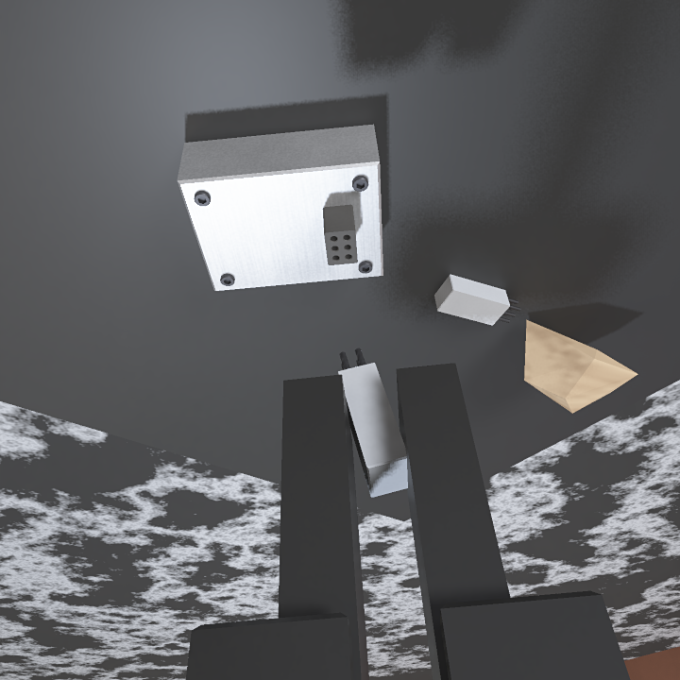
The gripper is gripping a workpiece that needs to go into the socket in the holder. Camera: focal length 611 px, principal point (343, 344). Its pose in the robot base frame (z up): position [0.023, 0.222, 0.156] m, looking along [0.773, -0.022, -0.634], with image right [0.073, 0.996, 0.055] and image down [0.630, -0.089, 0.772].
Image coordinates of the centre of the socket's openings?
(341, 248)
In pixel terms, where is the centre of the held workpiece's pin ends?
(351, 362)
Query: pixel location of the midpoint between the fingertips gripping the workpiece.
(372, 406)
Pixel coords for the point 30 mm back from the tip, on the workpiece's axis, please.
(388, 475)
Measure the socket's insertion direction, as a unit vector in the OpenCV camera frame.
[-0.05, -0.77, 0.63]
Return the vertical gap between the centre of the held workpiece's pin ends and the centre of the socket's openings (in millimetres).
42.7 mm
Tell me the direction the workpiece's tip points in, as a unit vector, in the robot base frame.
[0.06, -0.18, -0.98]
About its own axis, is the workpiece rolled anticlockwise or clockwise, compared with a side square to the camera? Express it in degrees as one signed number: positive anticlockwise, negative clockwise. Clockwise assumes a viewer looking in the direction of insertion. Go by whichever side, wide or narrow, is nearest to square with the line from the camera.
-7
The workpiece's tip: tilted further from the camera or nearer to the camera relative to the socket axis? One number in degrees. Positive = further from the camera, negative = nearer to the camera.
4
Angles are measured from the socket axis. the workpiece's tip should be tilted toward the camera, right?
yes
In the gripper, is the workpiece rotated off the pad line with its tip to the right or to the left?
Left
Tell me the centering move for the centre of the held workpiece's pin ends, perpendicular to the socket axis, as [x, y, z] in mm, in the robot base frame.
[4.1, -0.4, 0.0]
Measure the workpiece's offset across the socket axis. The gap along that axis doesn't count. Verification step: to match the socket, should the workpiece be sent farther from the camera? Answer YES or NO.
YES
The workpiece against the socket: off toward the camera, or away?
toward the camera
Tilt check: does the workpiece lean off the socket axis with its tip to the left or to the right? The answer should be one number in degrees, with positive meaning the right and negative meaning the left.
-10
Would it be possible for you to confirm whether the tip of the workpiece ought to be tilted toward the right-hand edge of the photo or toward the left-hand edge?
It ought to be tilted toward the right-hand edge.
